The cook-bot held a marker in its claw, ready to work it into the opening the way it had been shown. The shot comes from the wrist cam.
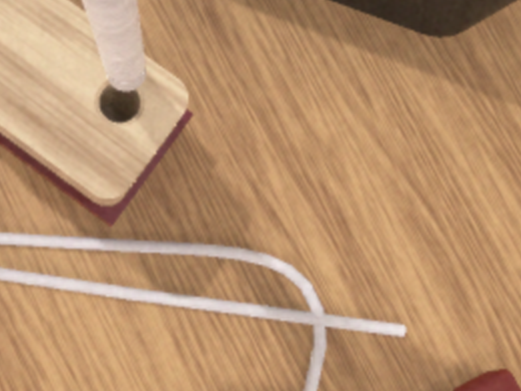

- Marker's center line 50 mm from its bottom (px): (114, 18)
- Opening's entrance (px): (119, 101)
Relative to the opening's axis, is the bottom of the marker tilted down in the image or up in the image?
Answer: Down
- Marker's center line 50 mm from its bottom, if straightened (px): (135, 26)
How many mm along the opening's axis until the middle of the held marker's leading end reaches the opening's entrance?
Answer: Can't tell exactly from nearly end-on: about 0 to 24 mm. A look from the side would settle it.
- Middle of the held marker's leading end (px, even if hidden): (126, 72)
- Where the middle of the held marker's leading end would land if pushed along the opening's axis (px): (125, 77)
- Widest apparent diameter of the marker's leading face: 32 px
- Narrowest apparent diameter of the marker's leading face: 31 px
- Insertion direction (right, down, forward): [0.00, 0.14, 0.99]
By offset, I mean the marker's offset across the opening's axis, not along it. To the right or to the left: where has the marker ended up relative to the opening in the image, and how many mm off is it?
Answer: To the right, 1.8 mm
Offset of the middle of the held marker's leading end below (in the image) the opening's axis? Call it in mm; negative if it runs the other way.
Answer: -7.2
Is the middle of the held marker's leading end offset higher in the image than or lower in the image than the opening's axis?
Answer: Higher
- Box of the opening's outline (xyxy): [98, 81, 140, 122]
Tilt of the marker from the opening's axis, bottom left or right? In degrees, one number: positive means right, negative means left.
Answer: 5
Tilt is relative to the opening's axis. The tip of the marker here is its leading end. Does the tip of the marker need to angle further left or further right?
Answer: Further left
